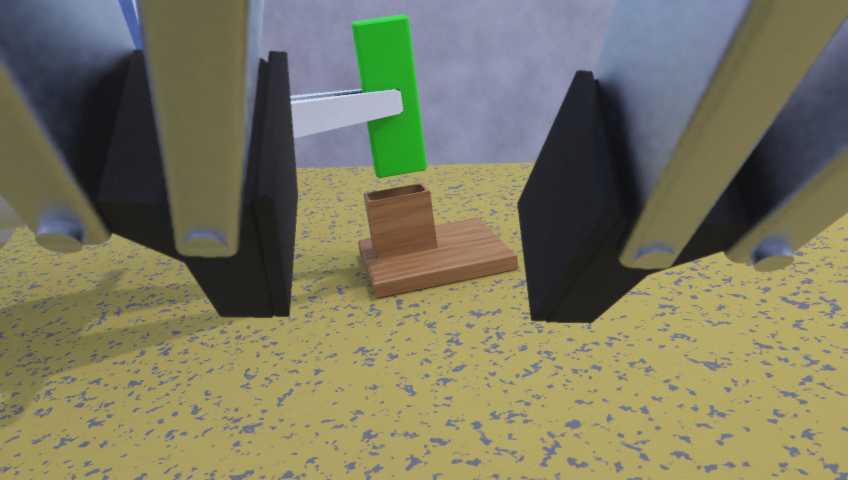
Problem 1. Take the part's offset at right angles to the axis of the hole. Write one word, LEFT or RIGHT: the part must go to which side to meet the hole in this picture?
LEFT

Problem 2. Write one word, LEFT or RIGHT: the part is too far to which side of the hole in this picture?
RIGHT

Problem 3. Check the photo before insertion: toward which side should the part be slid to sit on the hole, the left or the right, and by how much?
The left, 3.3 mm

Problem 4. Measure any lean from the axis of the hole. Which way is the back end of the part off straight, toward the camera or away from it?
Toward the camera, by 5°.
